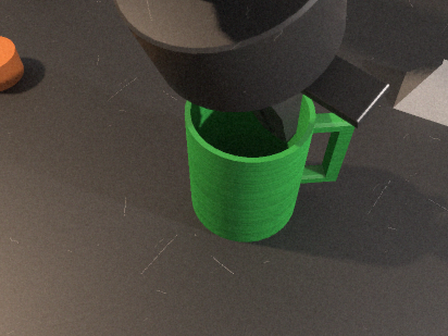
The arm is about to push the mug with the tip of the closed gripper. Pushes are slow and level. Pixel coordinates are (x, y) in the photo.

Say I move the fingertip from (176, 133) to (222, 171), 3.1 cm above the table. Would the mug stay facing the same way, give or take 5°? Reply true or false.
false
